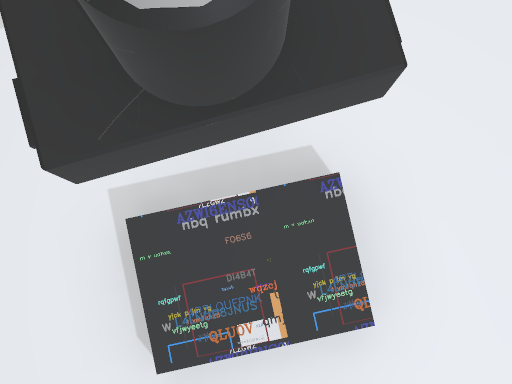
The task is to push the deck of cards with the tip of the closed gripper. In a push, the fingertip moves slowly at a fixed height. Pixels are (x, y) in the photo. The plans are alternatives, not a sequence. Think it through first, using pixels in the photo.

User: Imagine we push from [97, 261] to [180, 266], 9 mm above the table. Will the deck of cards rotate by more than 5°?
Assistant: Center of mass: [249, 271]
Looking along the push, its line passes 1 mm left of the center of mass.
That leaves almost no lever to turn it.
Answer: No.

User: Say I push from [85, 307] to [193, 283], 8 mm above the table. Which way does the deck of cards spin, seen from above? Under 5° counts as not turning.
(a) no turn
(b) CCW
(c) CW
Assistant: Center of mass: [249, 271]
The line of the push goes through the center of mass.
That leaves almost no lever to turn it.
Answer: a

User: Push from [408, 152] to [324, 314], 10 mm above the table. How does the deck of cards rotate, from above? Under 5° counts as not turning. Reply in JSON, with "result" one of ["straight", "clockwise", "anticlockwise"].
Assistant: Center of mass: [249, 271]
Looking along the push, its line passes 38 mm left of the center of mass.
Pushing on the left turns it clockwise.
Answer: {"result": "clockwise"}
